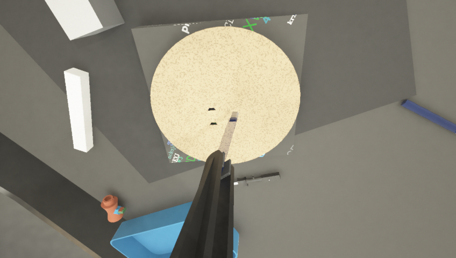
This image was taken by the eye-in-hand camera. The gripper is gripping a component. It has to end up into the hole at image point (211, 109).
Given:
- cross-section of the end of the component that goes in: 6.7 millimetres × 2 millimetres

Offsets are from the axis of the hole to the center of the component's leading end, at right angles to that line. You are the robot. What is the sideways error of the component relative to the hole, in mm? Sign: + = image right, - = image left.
+22.4 mm
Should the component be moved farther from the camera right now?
Yes
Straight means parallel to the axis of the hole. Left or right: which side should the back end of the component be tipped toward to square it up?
Right
